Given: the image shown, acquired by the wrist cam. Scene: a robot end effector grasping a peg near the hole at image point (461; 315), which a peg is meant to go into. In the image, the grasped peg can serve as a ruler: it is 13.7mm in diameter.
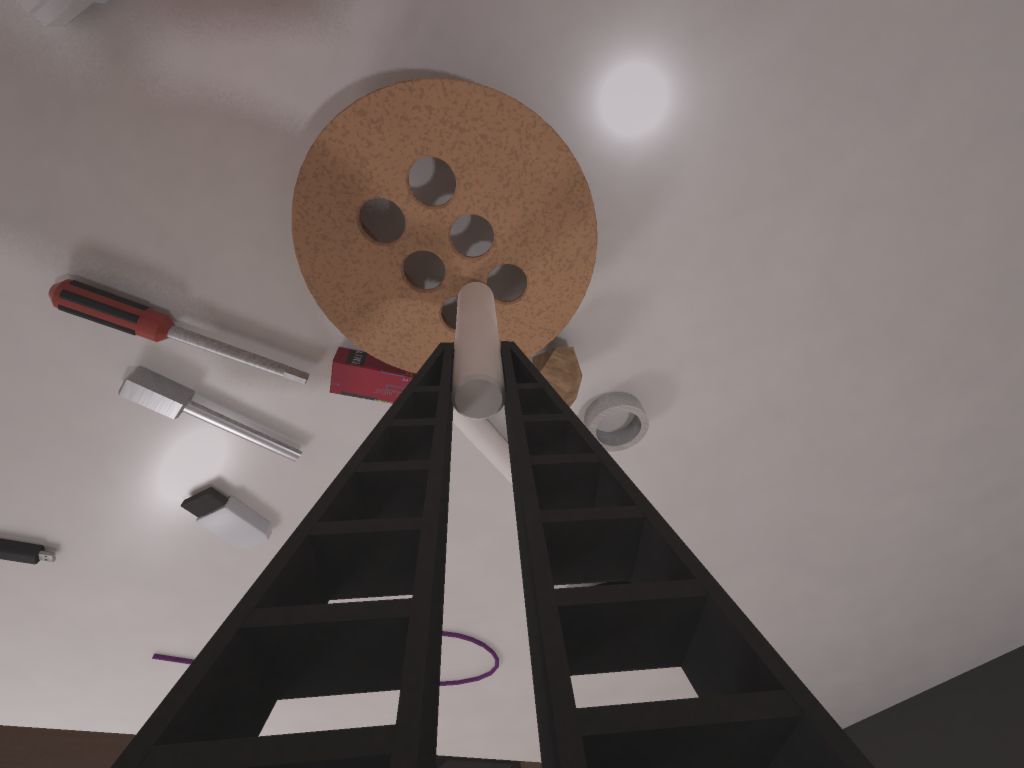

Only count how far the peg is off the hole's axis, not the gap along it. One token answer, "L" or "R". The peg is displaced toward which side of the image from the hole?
R
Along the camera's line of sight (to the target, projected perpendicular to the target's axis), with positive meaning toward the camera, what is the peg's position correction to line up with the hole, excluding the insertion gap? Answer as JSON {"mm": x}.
{"mm": -8.2}
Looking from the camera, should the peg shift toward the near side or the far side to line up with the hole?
Far side
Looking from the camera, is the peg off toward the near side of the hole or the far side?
Near side
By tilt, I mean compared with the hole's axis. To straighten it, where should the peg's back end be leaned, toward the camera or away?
It should be leaned away from the camera.
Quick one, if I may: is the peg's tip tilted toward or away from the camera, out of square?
Away
